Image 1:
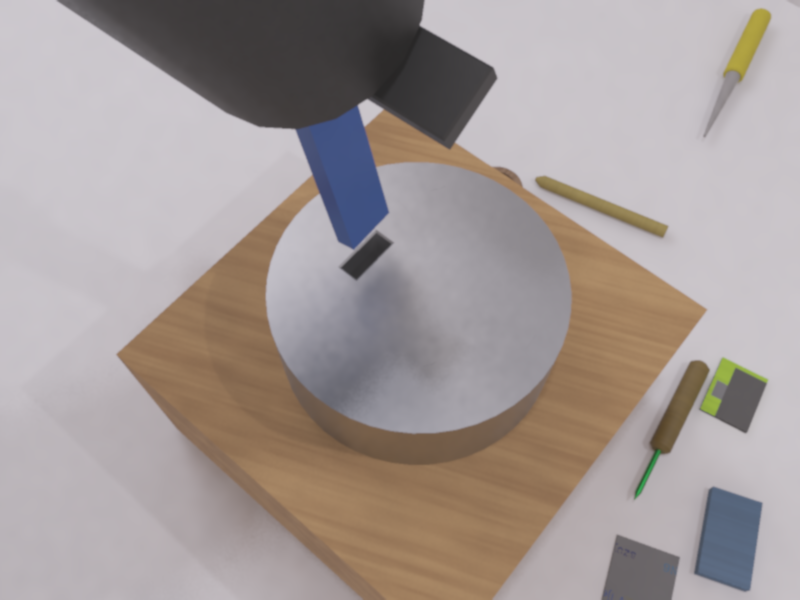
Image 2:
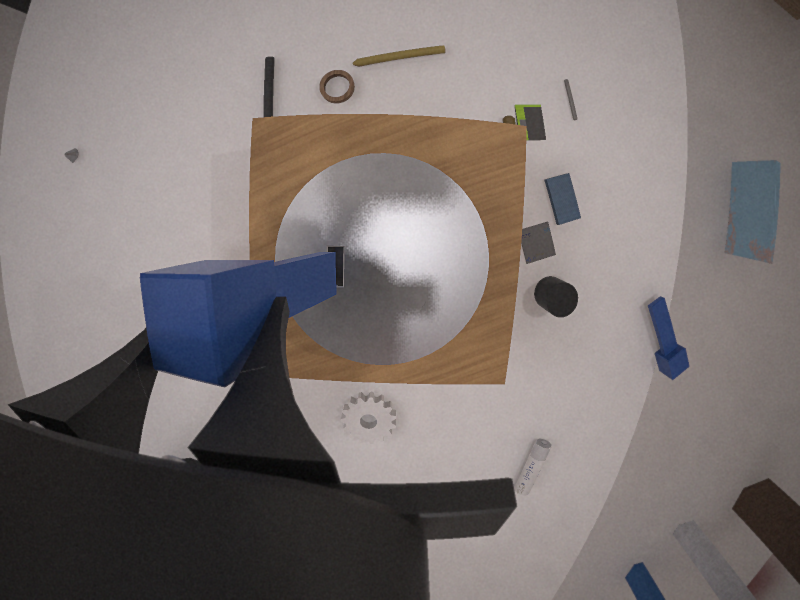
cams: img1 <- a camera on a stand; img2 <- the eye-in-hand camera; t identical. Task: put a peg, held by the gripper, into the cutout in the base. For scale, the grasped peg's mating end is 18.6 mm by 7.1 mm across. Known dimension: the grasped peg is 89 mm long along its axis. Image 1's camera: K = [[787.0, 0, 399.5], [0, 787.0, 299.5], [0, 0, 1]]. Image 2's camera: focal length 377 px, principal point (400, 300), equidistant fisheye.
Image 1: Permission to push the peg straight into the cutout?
No. Tilt the peg's back end 10° to the right and 11° nearer to the camera, pivoting on its leading end. Twist it 2° clockwise, as seen from its back end. Then push it straight in.
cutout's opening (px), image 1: (366, 254)
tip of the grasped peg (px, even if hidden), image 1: (364, 228)
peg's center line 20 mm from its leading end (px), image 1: (350, 186)
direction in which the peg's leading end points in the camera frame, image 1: [0.19, 0.59, 0.78]
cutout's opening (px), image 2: (335, 266)
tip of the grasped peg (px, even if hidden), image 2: (329, 272)
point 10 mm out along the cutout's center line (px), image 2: (331, 270)
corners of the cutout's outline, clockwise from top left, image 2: (327, 247), (343, 247), (342, 286), (327, 285)
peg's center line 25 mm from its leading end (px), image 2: (301, 282)
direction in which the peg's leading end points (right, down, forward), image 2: [0.25, -0.21, 0.95]
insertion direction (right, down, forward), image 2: [-0.01, -0.24, 0.97]
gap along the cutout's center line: 17.3 mm
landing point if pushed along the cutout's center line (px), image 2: (335, 266)
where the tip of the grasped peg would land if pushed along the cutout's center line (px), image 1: (366, 255)

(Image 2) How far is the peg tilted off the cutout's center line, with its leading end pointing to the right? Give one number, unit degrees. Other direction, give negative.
15

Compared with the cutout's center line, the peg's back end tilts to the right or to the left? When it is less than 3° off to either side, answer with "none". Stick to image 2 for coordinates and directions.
left
